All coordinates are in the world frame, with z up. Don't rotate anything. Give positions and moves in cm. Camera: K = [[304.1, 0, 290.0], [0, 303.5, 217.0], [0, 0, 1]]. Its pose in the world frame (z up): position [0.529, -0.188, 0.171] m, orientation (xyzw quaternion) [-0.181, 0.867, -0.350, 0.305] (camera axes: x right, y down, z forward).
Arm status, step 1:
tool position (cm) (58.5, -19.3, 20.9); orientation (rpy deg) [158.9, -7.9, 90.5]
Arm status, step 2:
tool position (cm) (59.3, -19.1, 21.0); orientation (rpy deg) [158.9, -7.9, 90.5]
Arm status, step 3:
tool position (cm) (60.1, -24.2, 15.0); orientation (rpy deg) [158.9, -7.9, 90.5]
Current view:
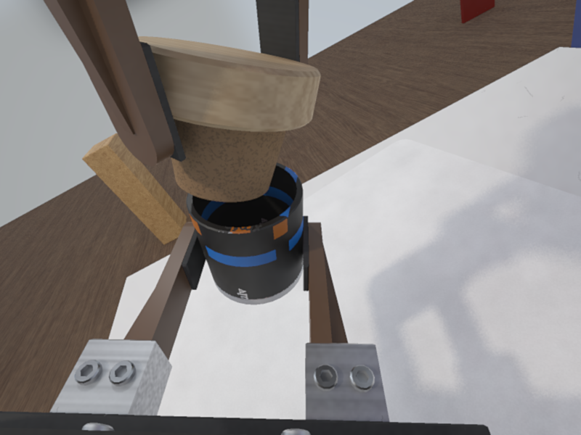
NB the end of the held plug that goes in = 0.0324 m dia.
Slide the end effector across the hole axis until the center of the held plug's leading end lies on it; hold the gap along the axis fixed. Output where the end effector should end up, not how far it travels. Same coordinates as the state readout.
(59.7, -24.5, 14.8)
